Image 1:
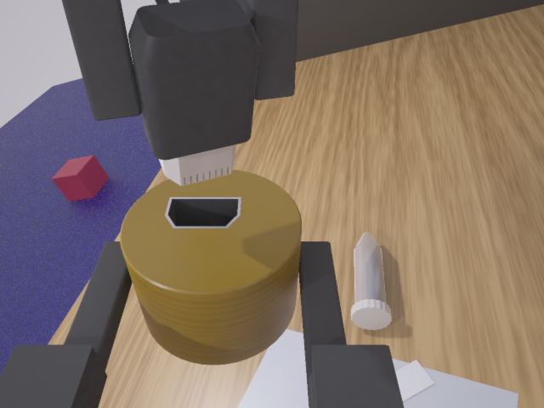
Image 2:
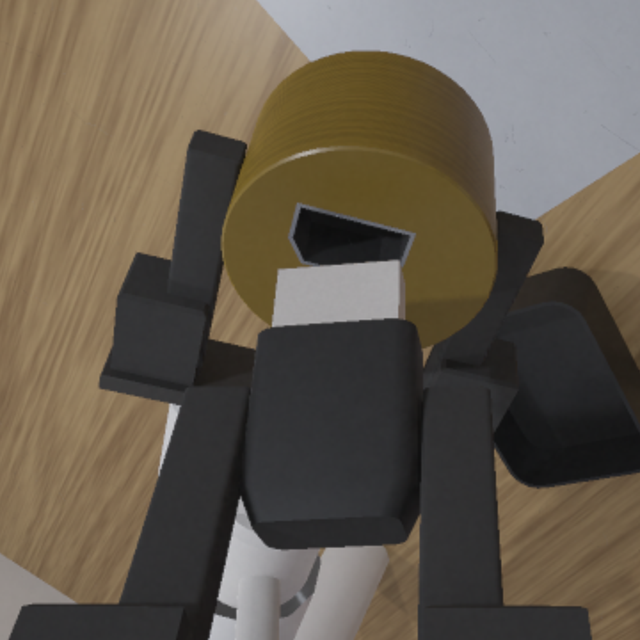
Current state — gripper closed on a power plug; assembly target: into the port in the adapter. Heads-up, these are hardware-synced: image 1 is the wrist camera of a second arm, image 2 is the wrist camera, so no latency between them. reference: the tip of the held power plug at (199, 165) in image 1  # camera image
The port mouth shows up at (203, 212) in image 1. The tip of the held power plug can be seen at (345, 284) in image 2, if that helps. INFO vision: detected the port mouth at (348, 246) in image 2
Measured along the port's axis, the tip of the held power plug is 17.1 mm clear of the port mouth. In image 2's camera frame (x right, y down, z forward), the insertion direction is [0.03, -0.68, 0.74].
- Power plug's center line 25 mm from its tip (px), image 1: (197, 105)
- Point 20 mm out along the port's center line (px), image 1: (196, 165)
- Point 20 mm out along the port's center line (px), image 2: (338, 309)
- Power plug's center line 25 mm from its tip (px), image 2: (339, 394)
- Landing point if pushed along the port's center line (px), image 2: (353, 231)
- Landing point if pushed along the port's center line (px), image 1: (204, 204)
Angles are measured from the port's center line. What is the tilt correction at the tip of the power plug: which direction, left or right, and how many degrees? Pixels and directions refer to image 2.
Right, 4°
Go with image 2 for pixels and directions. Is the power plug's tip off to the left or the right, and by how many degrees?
The left, 4°
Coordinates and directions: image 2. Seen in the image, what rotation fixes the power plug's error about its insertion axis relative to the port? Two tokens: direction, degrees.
clockwise 24
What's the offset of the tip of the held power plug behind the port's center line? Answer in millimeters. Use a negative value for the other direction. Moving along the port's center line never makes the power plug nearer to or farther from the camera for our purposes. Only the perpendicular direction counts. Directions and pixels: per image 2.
-4.3
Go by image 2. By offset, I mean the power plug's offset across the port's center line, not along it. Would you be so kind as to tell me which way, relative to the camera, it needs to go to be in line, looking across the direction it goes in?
Away from the camera
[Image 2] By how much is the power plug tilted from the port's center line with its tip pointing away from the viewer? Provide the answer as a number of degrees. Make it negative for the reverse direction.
-12
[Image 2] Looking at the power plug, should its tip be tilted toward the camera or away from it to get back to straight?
away
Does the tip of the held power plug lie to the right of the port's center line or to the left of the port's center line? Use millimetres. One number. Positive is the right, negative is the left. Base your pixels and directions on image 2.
0.7
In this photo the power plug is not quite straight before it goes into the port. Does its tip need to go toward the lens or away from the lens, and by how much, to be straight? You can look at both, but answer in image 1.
Toward the lens, 12°
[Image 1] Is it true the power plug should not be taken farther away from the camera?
Yes
